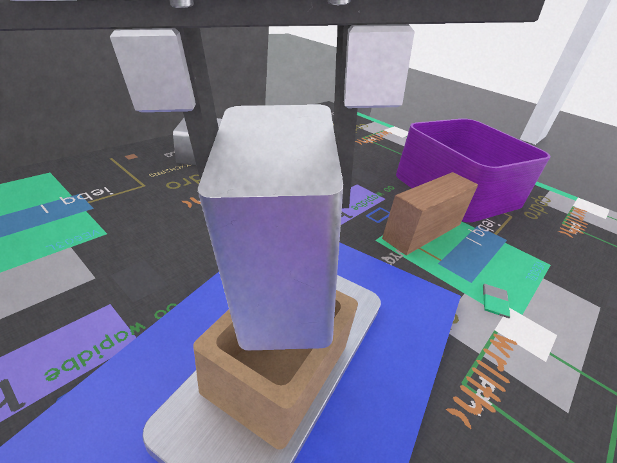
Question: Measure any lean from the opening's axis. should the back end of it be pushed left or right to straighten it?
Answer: right

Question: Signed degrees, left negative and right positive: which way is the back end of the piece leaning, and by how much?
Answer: -7°

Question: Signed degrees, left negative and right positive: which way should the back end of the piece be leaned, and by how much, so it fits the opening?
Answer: +7°

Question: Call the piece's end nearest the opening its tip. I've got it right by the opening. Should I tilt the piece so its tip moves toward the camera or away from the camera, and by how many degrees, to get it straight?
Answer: Tip toward the camera, 6°

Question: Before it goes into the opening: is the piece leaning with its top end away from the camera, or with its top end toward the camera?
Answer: toward

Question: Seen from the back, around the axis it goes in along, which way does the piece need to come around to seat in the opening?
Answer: Clockwise

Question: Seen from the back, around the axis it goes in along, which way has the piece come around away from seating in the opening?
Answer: Counterclockwise
